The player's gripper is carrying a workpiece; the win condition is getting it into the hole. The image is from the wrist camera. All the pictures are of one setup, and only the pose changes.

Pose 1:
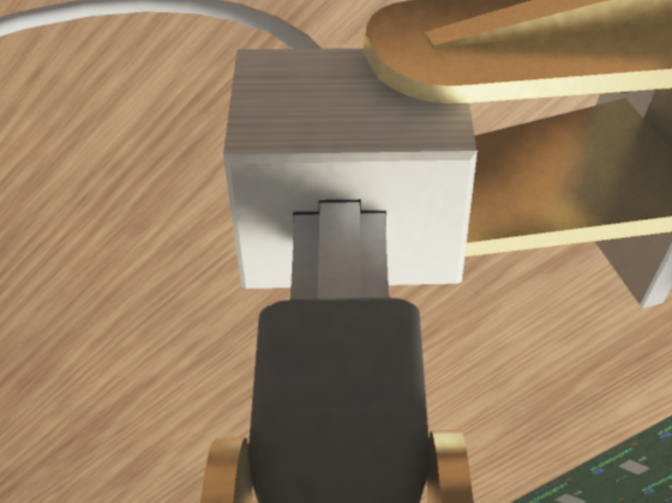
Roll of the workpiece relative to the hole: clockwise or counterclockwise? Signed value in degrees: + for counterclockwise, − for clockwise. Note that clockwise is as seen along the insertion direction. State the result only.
0
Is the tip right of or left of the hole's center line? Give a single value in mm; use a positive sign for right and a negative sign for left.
0.0
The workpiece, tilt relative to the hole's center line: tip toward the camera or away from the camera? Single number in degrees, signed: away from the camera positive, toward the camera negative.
0
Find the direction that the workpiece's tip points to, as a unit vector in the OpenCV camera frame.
[-0.06, -0.66, 0.75]

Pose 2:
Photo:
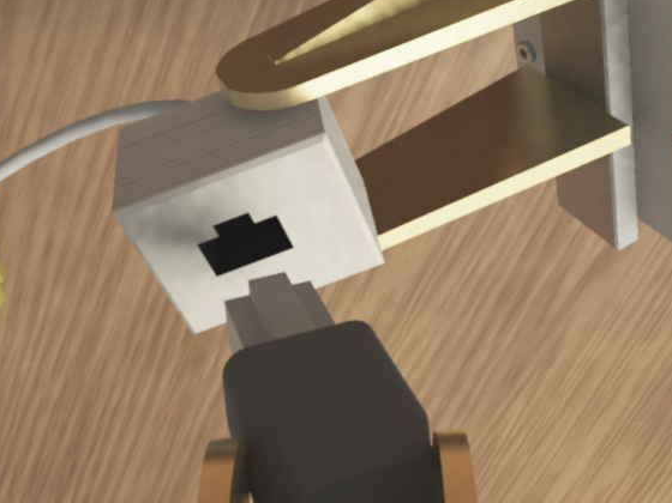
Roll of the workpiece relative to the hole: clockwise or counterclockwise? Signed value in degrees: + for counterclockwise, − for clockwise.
-20
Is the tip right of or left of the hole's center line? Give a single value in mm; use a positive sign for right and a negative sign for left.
2.2
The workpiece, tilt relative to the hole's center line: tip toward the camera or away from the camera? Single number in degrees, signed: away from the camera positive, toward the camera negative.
12
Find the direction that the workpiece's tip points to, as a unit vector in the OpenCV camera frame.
[-0.38, -0.31, 0.87]

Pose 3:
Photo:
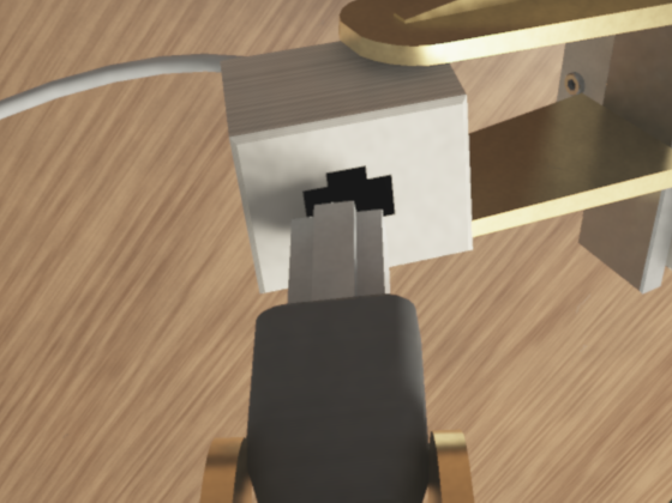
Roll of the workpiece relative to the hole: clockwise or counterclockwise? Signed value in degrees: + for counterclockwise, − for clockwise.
4
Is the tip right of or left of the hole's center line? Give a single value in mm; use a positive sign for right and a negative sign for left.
-2.1
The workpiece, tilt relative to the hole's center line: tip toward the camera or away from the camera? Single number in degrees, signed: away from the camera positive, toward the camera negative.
-9
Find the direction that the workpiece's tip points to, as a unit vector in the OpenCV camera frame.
[-0.06, -0.66, 0.75]

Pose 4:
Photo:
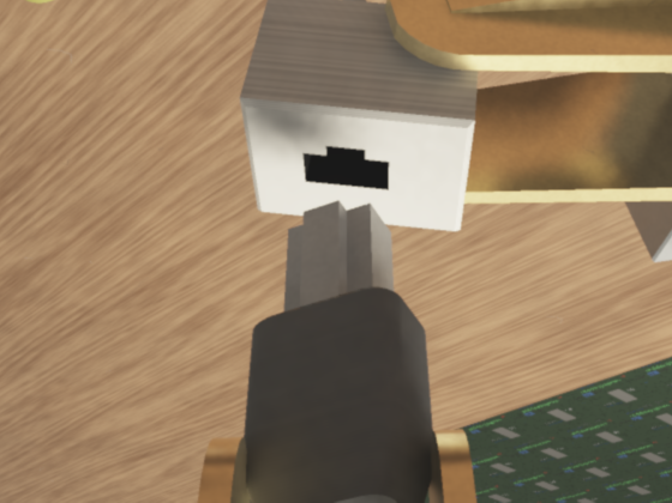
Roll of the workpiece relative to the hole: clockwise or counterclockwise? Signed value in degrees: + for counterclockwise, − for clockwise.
25
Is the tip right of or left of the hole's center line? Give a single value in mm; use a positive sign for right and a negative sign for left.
0.5
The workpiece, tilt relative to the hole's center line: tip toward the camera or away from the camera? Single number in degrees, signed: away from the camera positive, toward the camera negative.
8
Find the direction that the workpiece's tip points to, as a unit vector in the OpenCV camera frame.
[-0.06, -0.66, 0.75]

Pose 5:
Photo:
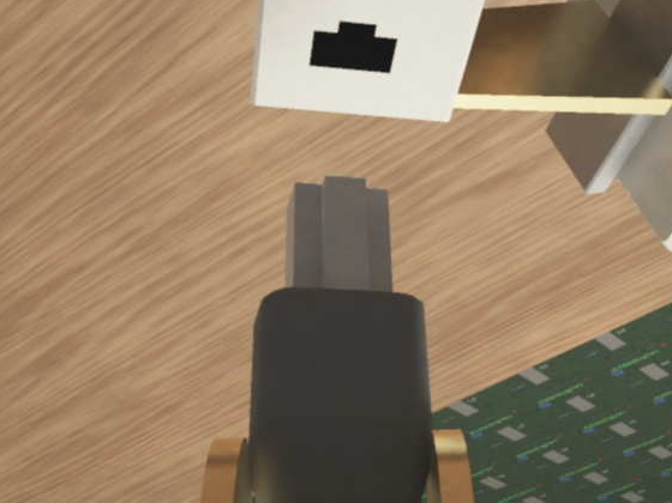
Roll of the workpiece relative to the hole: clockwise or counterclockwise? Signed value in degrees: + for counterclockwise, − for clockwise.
-4
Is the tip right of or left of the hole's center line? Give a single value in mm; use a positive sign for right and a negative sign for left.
-2.1
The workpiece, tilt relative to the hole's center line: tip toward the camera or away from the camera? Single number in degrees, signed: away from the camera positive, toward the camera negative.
-10
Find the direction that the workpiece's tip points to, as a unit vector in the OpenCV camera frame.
[-0.06, -0.80, 0.60]

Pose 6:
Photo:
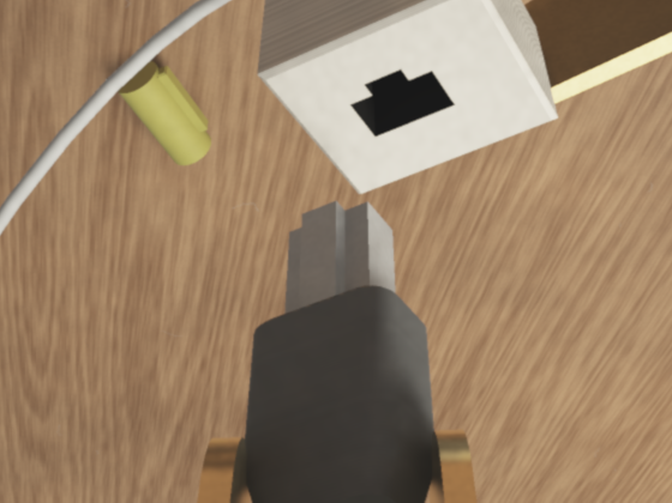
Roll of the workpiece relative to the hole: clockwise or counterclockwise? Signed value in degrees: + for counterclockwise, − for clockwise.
0
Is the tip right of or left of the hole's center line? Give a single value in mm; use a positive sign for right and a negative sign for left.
-8.5
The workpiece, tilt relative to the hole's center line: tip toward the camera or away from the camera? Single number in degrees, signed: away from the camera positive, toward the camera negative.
0
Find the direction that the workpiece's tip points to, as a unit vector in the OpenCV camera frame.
[-0.05, -0.66, 0.75]
